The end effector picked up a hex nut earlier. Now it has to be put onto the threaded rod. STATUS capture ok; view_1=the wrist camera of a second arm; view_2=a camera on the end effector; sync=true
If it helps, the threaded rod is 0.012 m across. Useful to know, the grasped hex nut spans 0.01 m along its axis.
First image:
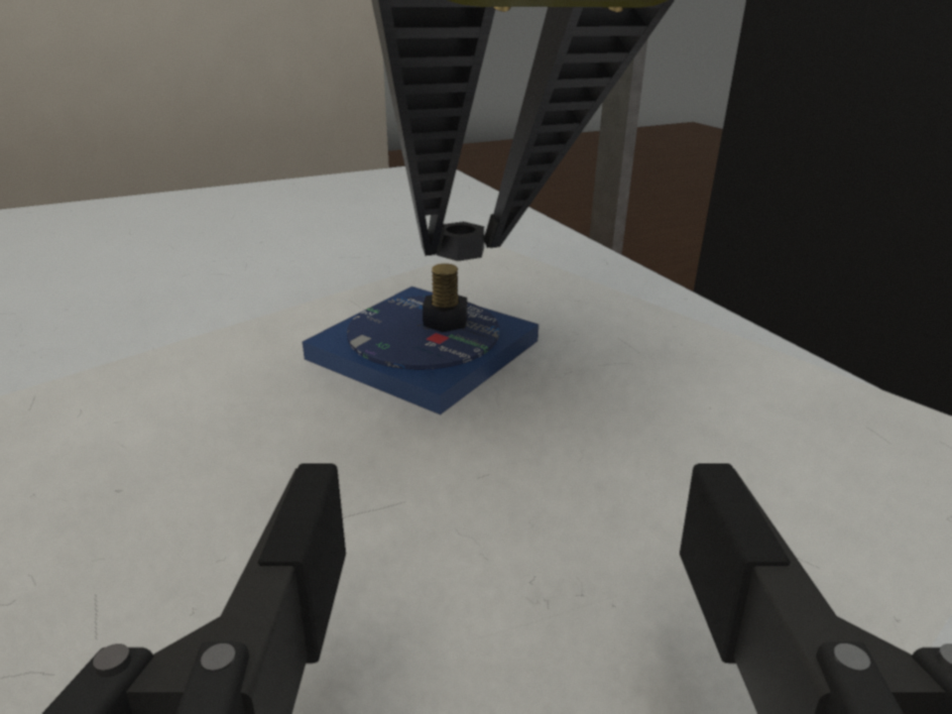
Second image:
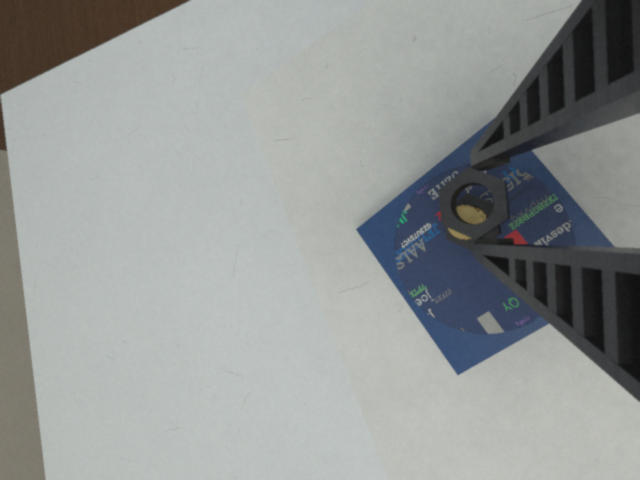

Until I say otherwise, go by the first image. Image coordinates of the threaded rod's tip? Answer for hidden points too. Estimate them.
(444, 267)
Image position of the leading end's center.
(460, 252)
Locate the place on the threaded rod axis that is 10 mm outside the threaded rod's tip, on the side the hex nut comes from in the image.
(444, 245)
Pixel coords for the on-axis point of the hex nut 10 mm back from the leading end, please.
(460, 229)
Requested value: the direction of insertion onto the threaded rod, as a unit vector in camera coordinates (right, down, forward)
[-0.01, 0.87, 0.49]
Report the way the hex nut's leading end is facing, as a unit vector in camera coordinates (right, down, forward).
[-0.01, 0.87, 0.49]
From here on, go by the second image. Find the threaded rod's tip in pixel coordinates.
(463, 222)
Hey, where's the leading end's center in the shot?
(476, 204)
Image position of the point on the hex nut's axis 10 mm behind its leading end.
(472, 203)
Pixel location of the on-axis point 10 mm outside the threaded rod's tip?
(459, 222)
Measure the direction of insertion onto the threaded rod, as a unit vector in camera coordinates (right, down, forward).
[0.45, -0.04, 0.89]
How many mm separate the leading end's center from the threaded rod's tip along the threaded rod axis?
8.2 mm
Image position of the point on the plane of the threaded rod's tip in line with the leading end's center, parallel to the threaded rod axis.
(479, 205)
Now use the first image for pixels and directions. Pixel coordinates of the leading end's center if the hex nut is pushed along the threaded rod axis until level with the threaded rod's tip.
(460, 270)
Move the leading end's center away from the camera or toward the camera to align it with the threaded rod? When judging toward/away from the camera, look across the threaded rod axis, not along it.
away
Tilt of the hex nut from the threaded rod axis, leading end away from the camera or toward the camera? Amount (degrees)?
0°
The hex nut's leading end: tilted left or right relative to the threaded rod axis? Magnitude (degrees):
0°
